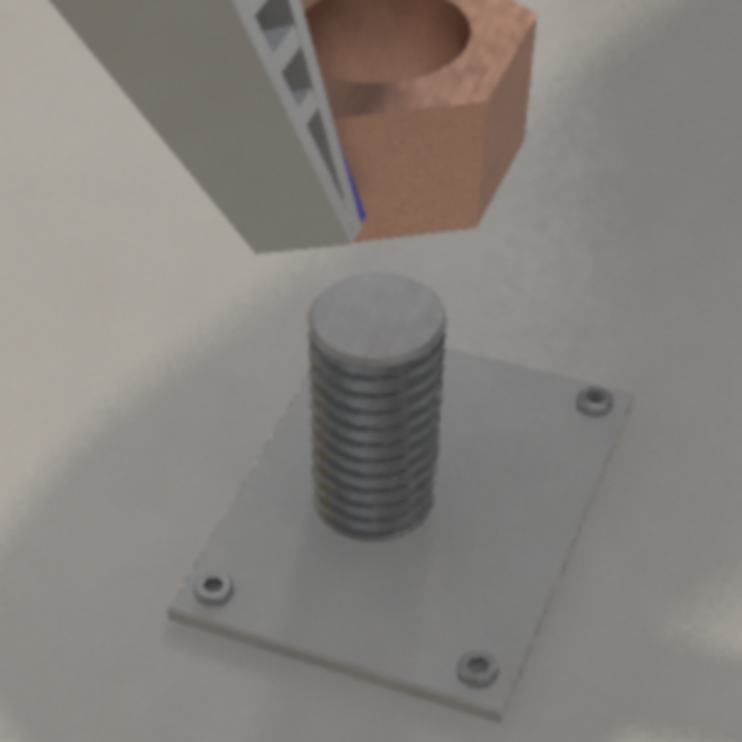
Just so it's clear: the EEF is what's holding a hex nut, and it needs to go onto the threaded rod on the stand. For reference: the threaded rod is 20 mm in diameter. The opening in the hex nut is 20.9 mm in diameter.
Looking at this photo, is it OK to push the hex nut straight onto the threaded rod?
Yes. It's lined up and straight, so push it straight on.

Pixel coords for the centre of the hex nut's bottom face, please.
(379, 159)

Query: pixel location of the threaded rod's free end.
(376, 314)

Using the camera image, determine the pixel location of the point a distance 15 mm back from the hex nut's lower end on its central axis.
(380, 48)

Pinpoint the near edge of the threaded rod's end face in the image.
(376, 358)

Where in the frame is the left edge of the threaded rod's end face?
(312, 314)

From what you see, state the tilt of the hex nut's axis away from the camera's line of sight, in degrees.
56°

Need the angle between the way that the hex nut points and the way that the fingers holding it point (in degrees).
20°

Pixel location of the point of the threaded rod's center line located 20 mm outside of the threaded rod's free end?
(379, 191)

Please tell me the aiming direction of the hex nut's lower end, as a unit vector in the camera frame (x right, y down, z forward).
[0.06, 0.58, 0.81]

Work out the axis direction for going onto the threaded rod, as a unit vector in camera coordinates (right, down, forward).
[0.06, 0.58, 0.81]

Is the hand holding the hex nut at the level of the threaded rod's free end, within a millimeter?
no

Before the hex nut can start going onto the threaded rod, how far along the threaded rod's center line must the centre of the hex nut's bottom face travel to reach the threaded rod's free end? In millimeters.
24.7 mm

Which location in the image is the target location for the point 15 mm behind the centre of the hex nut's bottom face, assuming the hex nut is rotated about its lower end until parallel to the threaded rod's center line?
(380, 48)

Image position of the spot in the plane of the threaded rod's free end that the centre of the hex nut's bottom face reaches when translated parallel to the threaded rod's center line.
(376, 315)
